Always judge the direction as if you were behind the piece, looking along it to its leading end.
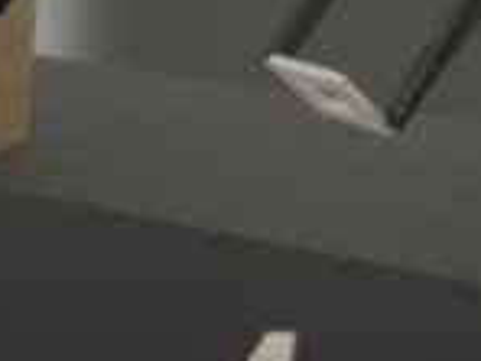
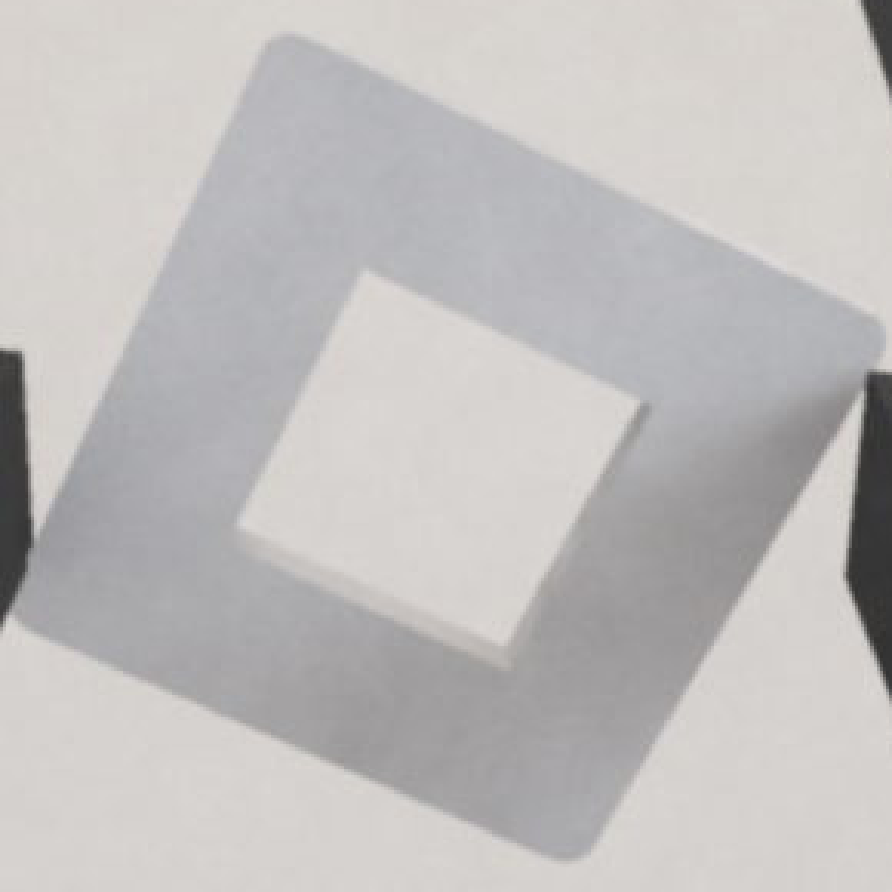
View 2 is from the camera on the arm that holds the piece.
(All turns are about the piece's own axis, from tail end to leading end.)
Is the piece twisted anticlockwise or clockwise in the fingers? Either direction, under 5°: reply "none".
Clockwise
